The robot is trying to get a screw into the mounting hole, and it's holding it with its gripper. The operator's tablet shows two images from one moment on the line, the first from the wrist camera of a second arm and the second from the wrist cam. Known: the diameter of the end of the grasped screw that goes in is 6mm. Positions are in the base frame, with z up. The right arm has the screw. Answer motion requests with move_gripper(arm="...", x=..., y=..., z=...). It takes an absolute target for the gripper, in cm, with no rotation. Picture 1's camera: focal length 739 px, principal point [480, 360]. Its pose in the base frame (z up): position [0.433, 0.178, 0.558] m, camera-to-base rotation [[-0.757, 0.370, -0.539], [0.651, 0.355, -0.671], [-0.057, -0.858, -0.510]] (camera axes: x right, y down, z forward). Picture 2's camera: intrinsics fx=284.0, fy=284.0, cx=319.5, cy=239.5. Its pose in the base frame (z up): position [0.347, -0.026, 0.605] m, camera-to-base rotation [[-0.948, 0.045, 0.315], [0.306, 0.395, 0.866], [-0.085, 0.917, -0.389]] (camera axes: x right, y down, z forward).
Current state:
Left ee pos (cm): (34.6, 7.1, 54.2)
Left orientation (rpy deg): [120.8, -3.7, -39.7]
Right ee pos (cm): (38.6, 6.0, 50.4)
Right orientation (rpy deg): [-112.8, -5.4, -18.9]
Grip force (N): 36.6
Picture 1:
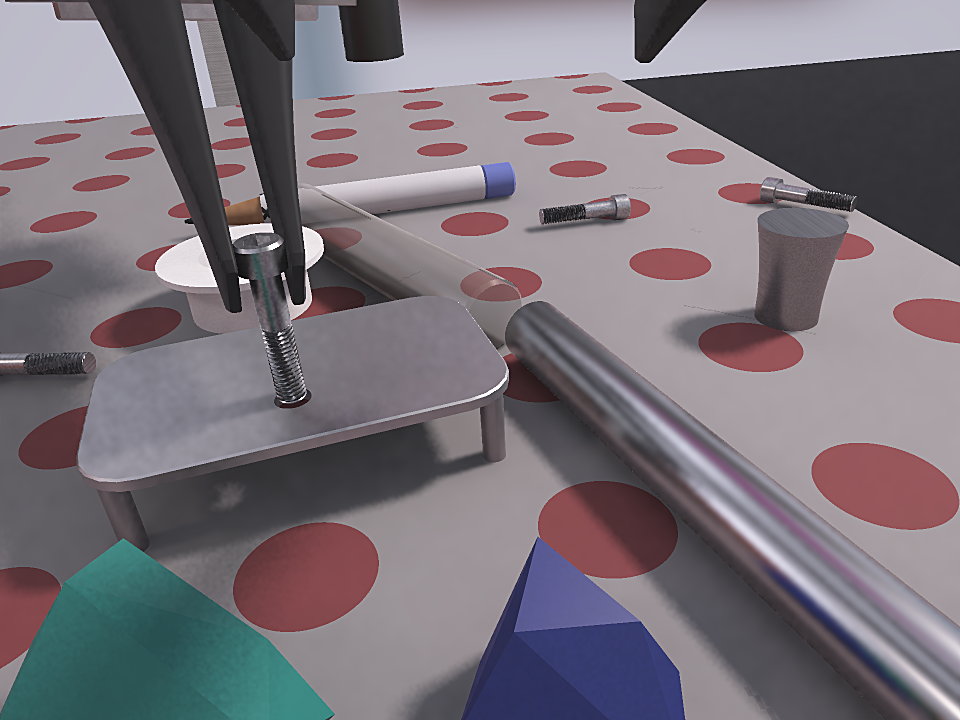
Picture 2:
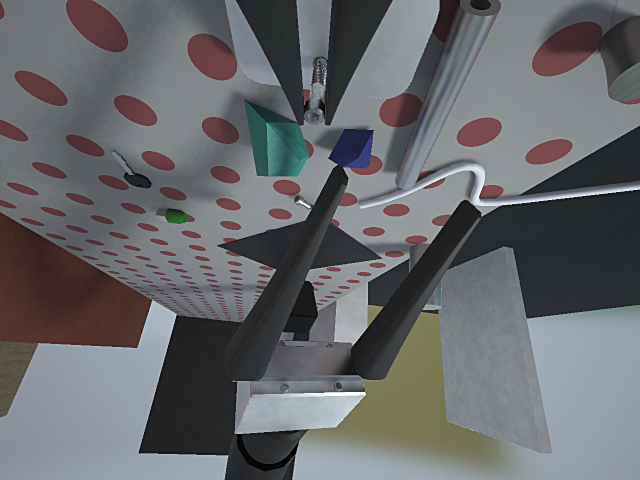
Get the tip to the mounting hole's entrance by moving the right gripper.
move_gripper(arm="right", x=38.6, y=6.0, z=50.4)

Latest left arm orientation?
[120.8, -3.7, -39.7]

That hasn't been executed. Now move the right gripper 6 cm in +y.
move_gripper(arm="right", x=38.6, y=12.0, z=50.4)
